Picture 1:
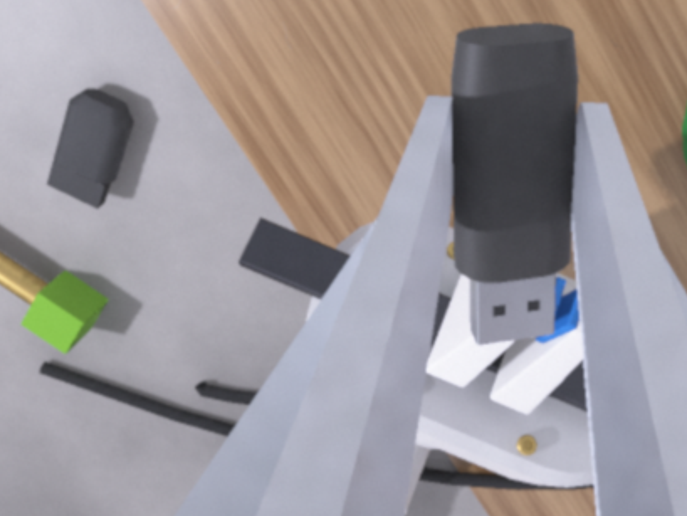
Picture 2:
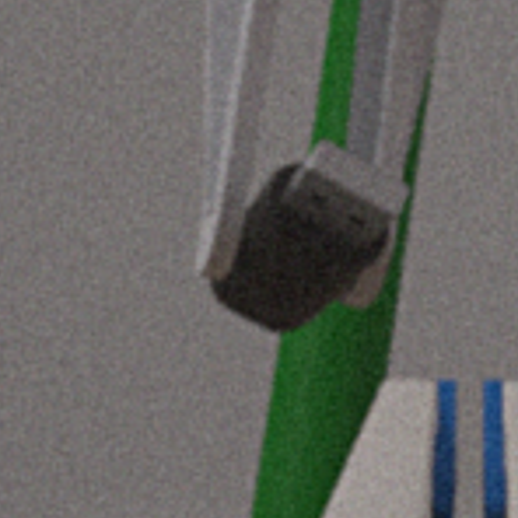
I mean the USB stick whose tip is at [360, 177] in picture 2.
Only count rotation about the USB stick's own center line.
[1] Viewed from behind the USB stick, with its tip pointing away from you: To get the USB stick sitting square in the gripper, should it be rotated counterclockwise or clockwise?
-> clockwise

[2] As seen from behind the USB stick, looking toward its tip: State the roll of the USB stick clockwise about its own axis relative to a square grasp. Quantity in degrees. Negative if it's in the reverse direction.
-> -18
